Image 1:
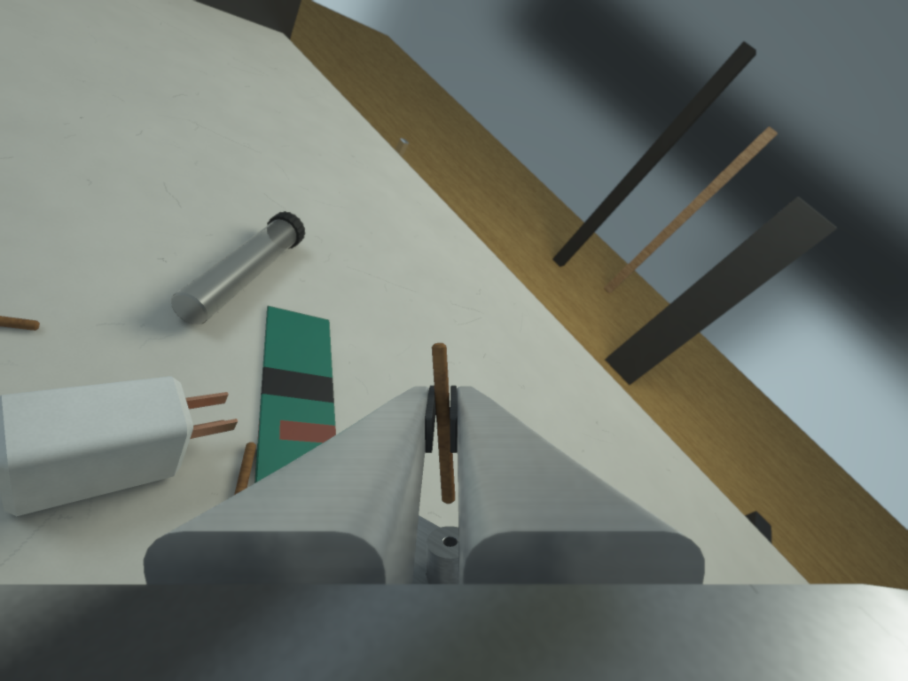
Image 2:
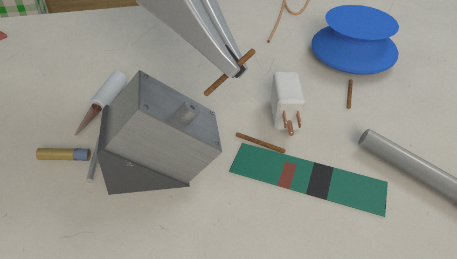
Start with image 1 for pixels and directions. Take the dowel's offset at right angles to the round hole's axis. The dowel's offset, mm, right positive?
-0.7 mm
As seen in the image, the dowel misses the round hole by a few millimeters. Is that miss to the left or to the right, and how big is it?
To the left, 0.7 mm
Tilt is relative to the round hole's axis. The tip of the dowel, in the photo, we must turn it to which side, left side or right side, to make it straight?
left
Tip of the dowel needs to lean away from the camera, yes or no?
Yes
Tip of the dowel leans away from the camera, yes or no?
No
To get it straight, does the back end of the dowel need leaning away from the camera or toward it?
Toward the camera
